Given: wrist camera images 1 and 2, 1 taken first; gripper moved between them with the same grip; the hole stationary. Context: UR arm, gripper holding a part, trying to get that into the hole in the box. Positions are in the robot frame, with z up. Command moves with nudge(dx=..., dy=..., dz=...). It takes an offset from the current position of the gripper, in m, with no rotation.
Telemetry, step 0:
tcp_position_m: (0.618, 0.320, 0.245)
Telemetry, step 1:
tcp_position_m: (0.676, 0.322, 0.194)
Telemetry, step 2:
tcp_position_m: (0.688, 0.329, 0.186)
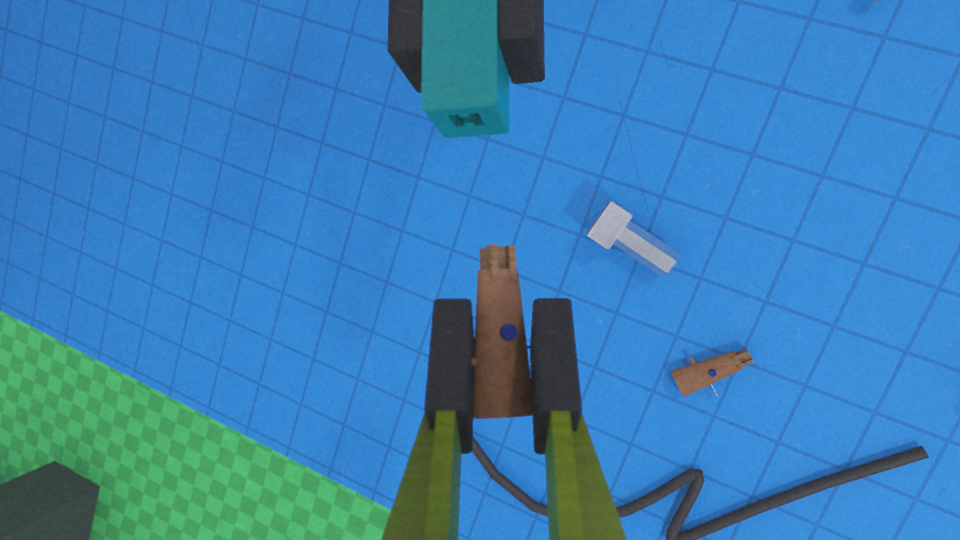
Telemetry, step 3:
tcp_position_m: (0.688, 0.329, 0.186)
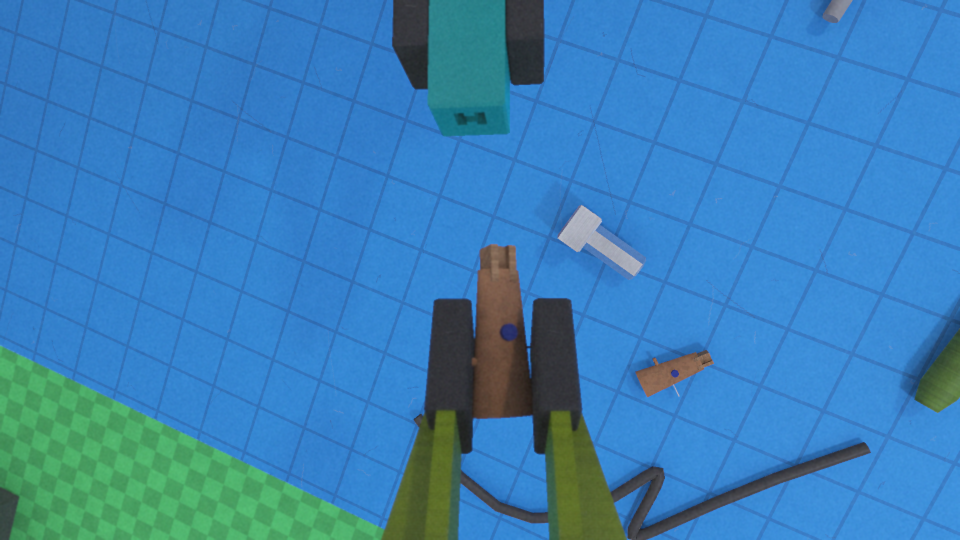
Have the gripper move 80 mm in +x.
nudge(dx=0.080, dy=0.000, dz=0.000)
